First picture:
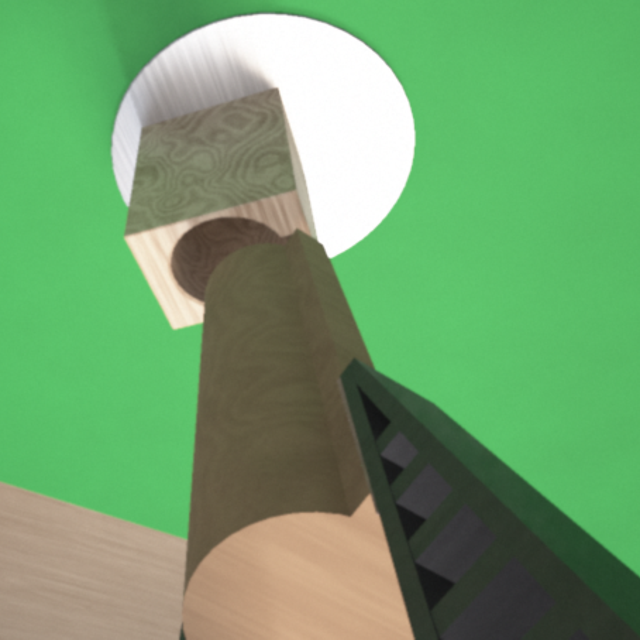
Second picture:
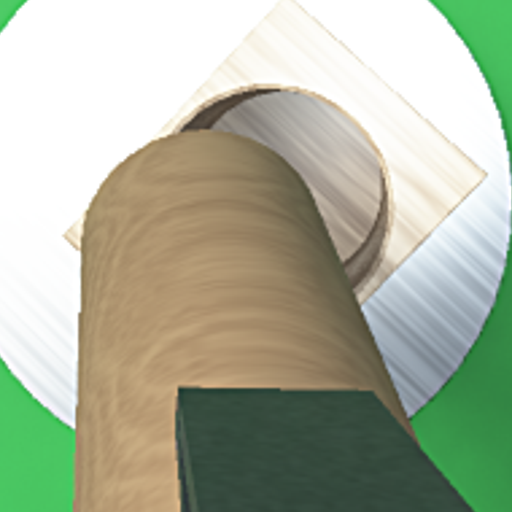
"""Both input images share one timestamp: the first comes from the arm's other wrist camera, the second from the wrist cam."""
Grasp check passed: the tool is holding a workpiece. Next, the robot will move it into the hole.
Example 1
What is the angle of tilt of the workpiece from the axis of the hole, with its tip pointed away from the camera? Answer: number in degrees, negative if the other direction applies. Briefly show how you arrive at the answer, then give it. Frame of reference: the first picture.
If it were straight, the workpiece would be seen about 44° from end-on
It's seen about 24° from end-on
Its rear end leans 44 - 24 = 20° nearer to the camera, so its tip points further from the camera
Answer: +20

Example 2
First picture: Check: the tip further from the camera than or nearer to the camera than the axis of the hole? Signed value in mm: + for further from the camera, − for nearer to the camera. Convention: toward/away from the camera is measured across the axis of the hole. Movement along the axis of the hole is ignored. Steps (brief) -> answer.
Tip at (265, 300), hole at (230, 265)
Gap along the axis ≈ 14.3 mm
Pushed straight in, it lands at (262, 266)
Its miss has a component of 2.2 px further from the camera
Scale that way ≈ 2.6 px/mm
Offset = 2.2 / 2.6 = 0.8 mm
Answer: +0.8

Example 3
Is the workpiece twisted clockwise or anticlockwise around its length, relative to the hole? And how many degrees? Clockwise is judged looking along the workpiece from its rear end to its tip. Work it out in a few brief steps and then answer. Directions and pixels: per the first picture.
Across its tip, its midline runs from (213, 271) to (315, 329)
Matched to the hole, that would run from (247, 246) to (282, 352)
So it's rolled about 40° anticlockwise
Answer: 40° anticlockwise
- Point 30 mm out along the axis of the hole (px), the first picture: (232, 344)
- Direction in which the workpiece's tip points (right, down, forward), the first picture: [0.00, -0.30, 0.96]
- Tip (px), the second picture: (201, 244)
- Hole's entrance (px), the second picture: (268, 206)
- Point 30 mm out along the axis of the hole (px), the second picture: (253, 224)
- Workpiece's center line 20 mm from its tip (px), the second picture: (213, 308)
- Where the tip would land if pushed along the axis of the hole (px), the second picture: (212, 234)
